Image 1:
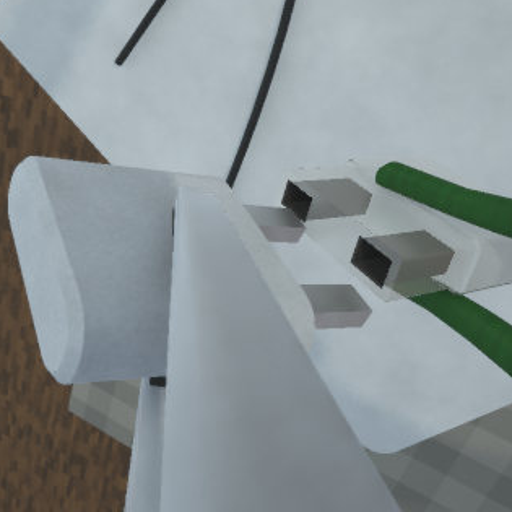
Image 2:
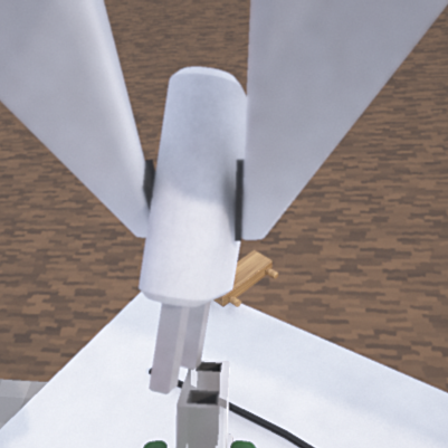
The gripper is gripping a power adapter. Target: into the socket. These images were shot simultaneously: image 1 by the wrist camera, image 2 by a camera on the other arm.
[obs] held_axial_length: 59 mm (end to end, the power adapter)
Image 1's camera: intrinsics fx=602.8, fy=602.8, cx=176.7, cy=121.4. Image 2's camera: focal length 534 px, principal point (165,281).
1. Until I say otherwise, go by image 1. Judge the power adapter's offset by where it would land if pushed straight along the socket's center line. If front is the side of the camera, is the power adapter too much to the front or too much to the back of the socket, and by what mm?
Too much to the back, 2.0 mm.
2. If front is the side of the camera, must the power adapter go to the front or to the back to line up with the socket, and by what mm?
To the front, 2.0 mm.
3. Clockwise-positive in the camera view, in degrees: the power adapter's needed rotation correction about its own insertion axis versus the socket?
-9°
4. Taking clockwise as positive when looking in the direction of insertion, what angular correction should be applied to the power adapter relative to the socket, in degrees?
-9°
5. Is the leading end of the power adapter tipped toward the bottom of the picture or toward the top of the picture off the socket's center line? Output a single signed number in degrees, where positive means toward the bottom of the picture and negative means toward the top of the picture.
7
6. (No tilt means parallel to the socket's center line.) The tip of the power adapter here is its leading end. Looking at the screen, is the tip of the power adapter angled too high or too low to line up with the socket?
Too low
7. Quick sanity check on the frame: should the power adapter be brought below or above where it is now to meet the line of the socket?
Above
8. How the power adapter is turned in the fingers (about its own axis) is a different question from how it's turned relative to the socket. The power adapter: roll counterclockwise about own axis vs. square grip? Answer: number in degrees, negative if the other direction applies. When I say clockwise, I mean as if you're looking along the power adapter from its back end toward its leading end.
-9
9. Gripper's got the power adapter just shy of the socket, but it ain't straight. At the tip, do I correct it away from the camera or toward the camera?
Toward
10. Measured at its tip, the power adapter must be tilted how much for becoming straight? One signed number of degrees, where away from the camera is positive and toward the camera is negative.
-3°
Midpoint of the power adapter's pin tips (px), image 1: (324,262)
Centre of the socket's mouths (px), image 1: (330,229)
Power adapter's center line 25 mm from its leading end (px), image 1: (220,259)
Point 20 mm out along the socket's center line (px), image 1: (248,238)
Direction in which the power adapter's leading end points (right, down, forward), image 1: [0.85, 0.14, 0.51]
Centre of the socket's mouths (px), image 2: (206,380)
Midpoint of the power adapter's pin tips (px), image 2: (177,376)
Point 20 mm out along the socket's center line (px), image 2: (208,289)
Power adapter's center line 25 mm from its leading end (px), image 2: (195,261)
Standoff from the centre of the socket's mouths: 1.2 mm
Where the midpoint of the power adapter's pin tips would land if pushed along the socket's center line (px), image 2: (177,382)
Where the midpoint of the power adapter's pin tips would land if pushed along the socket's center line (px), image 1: (329,262)
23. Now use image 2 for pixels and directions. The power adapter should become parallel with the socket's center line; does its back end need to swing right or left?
Left
